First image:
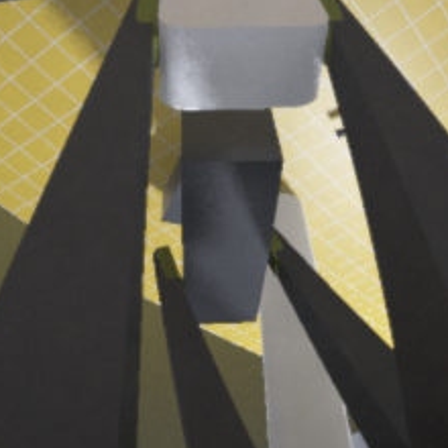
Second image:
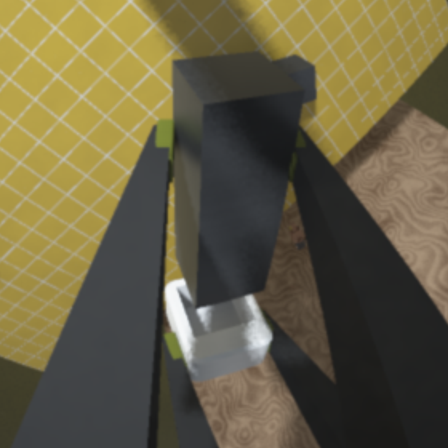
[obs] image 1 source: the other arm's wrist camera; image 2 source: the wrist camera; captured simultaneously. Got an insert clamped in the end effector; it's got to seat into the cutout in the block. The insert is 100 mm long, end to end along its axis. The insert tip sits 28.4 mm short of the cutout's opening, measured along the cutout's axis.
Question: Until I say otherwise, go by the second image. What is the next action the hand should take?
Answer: Shift the insert 1 mm further from the camera. Then guide it straight in.
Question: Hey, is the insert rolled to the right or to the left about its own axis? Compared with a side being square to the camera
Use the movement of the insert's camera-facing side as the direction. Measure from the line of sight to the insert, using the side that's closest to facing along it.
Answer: right
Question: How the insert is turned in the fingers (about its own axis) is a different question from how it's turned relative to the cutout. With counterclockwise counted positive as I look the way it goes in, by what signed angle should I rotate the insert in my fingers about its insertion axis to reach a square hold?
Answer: -17°
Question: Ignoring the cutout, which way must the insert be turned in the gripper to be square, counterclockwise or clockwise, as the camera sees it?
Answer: It must be turned clockwise in the gripper.
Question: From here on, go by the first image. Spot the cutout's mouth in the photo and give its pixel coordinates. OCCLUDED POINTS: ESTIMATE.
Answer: (231, 56)
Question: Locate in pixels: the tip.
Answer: (229, 130)
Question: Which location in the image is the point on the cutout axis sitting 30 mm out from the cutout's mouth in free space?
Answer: (227, 131)
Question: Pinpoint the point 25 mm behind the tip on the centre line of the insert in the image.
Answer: (226, 183)
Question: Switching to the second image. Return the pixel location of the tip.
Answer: (218, 273)
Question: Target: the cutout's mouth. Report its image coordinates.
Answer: (215, 303)
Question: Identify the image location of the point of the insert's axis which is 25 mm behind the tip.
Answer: (222, 237)
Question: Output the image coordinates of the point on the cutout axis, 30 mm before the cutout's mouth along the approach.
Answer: (218, 268)
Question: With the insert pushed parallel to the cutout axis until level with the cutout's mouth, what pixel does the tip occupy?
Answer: (214, 305)
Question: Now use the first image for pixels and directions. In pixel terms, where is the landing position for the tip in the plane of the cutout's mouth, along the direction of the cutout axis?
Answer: (233, 58)
